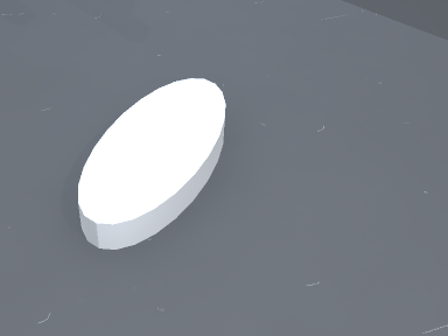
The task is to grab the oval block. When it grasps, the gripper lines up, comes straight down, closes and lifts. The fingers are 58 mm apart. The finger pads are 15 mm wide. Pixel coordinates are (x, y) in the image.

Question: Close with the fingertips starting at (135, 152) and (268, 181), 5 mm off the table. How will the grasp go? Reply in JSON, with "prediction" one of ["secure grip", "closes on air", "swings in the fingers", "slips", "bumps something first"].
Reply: {"prediction": "bumps something first"}
